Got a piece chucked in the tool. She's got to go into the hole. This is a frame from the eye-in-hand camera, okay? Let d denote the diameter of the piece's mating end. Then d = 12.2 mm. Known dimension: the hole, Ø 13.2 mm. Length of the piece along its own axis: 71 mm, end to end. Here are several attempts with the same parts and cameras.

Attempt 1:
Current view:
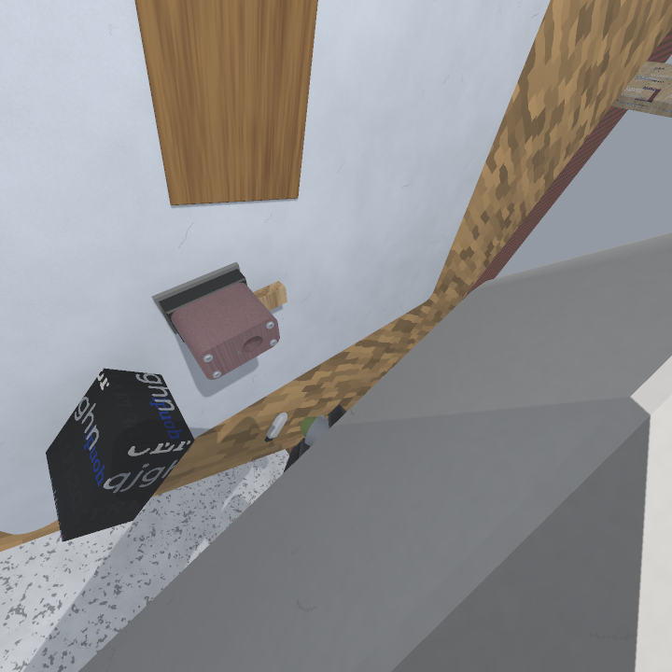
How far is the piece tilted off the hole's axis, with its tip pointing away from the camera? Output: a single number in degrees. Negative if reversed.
4

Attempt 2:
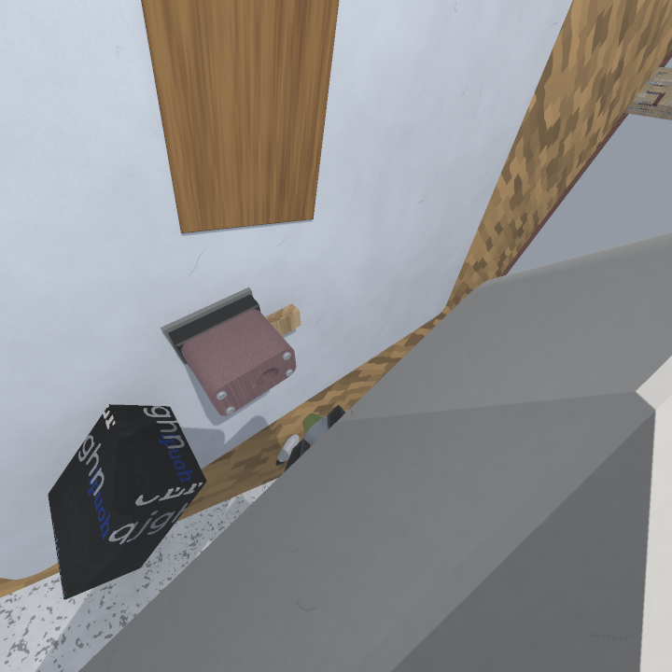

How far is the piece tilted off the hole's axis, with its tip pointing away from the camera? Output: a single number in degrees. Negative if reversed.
-3

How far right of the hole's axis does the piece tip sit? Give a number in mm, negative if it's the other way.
3

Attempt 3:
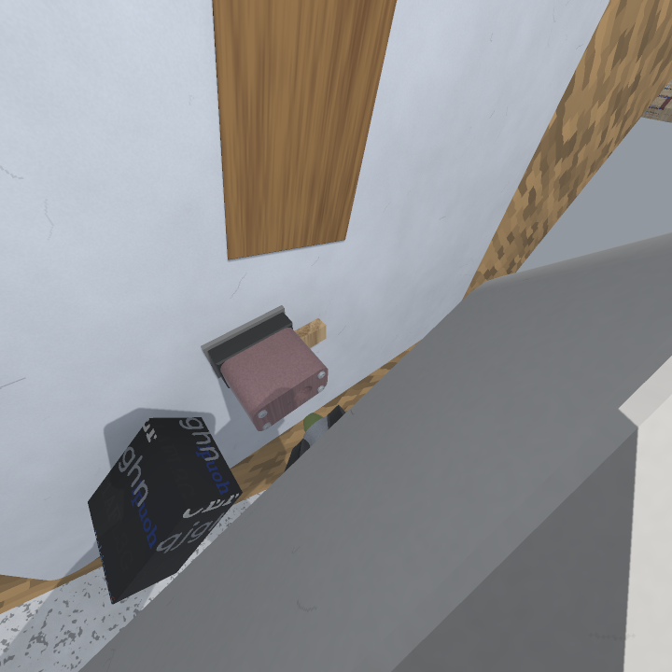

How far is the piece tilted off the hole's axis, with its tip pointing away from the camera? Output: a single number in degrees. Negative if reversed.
0

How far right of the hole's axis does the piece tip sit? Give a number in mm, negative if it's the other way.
-5

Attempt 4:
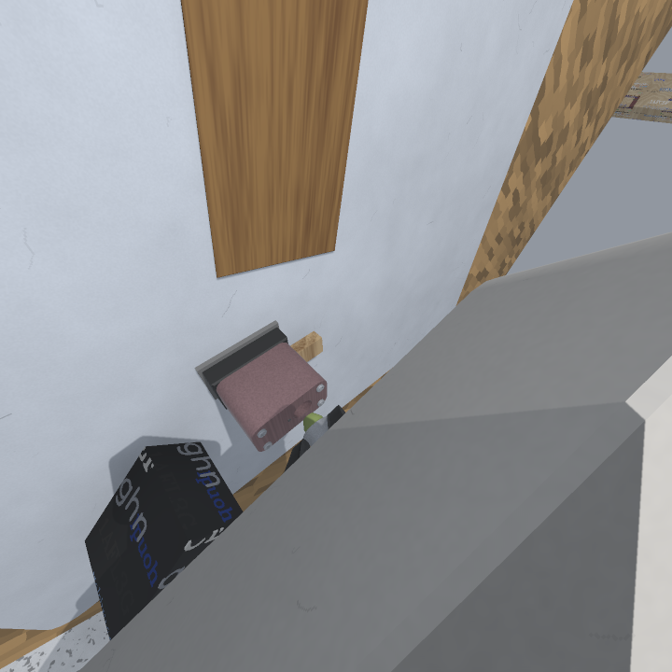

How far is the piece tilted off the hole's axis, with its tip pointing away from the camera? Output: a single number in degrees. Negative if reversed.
-3

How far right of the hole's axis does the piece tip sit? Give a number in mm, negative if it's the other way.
-1

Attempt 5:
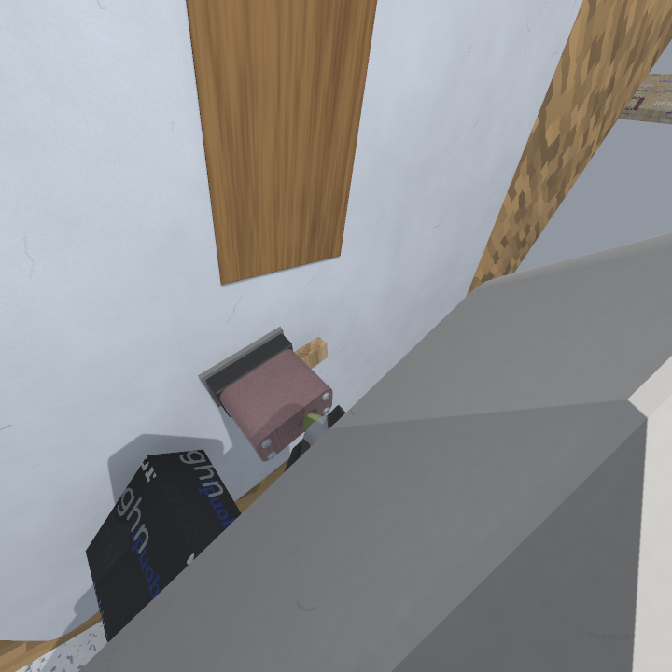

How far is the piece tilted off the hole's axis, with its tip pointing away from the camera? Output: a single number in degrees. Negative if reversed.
0

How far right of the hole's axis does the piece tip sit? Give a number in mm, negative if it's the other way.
0

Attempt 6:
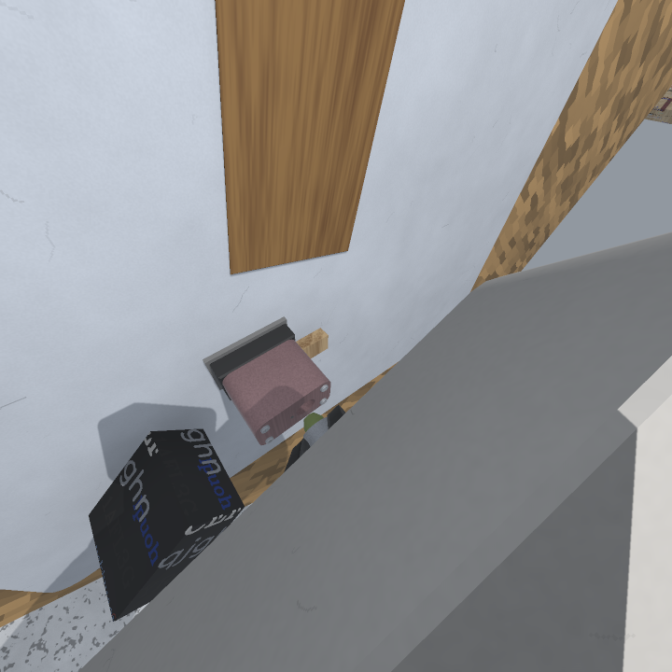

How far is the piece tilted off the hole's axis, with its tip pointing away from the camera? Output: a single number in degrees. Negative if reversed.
-2

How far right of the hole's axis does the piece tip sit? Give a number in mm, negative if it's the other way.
-2

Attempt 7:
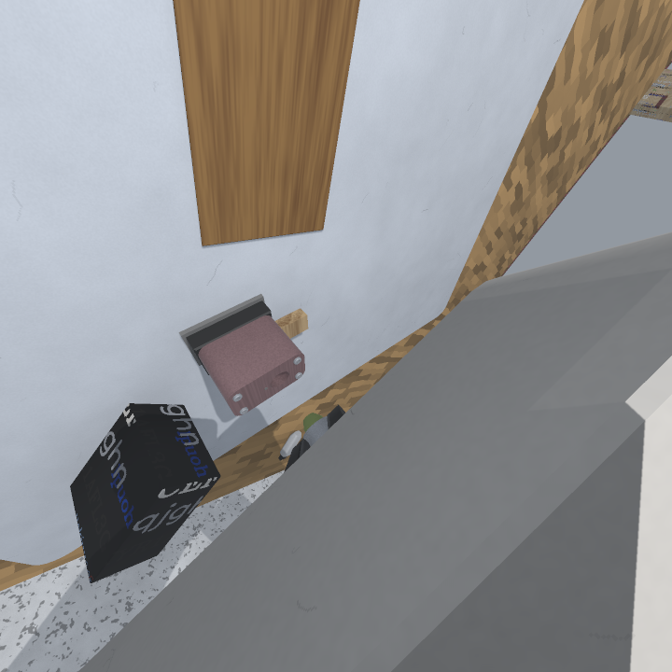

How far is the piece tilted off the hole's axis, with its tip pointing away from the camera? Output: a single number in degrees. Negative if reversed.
0

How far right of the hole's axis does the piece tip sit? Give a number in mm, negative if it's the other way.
0

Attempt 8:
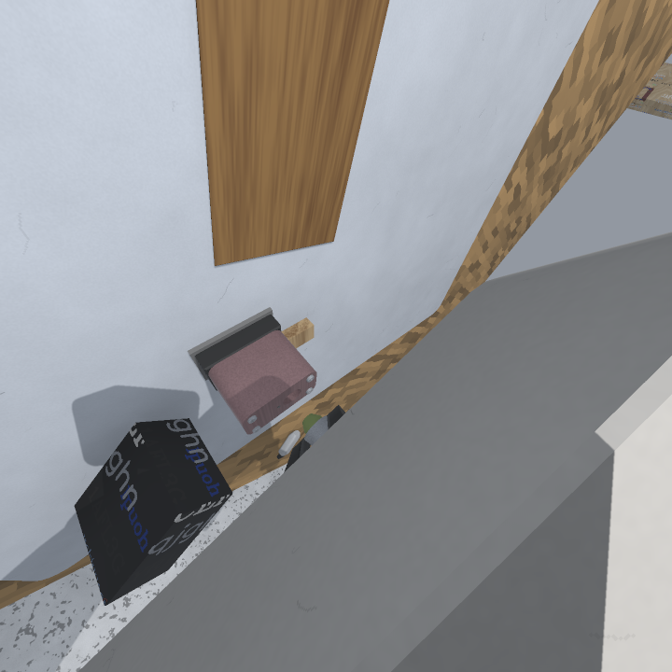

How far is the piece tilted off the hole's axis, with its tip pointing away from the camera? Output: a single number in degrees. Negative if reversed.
3

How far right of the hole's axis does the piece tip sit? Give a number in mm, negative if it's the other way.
-1
